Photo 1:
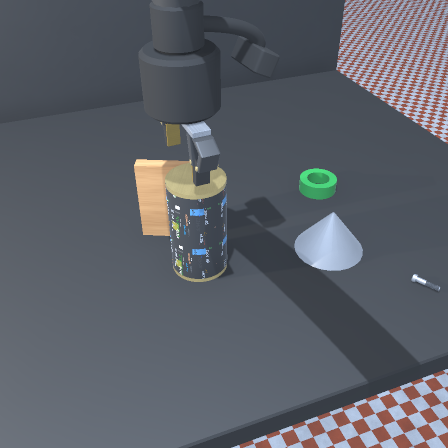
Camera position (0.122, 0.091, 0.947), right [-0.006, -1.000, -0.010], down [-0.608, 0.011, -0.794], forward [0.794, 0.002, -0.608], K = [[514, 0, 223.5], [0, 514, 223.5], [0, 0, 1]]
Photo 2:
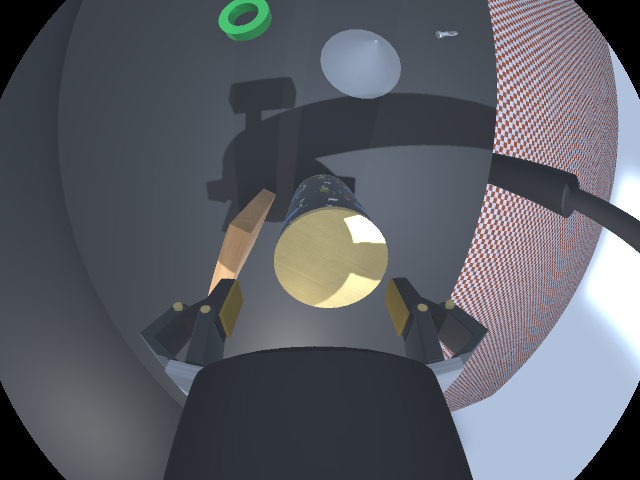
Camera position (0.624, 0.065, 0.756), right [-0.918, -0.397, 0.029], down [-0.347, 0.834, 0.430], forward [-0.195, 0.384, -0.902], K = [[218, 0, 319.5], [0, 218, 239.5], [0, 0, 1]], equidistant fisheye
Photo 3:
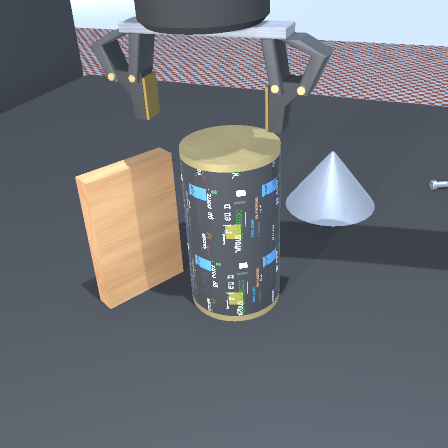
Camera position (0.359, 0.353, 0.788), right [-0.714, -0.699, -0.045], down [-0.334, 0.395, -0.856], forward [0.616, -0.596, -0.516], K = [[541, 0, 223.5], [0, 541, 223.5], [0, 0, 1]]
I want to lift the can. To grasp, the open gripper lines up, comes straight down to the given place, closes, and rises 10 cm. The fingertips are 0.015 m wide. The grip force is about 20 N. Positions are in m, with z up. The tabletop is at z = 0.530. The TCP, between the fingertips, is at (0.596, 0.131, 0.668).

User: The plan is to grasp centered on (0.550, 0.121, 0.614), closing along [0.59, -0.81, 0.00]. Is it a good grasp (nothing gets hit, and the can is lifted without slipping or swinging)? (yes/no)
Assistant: no
